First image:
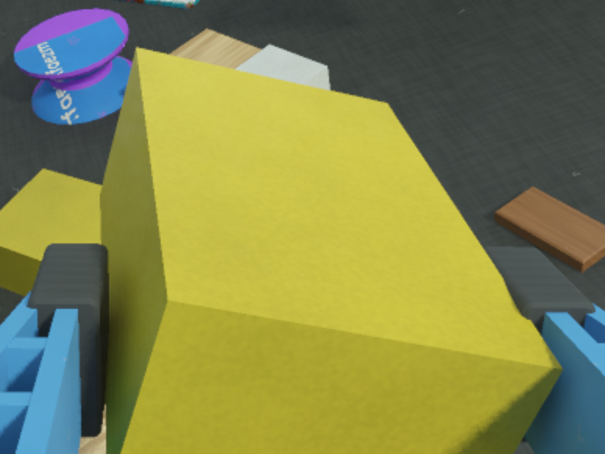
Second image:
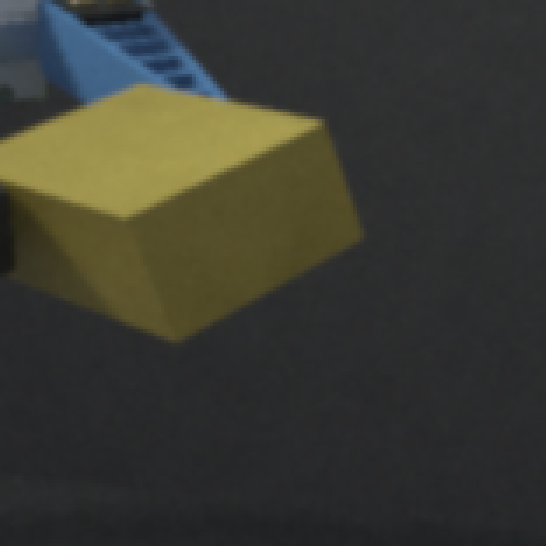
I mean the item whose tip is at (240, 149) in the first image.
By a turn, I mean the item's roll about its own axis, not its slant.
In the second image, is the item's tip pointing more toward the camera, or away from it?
Toward
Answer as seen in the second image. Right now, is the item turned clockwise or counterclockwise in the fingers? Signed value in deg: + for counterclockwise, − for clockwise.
+14
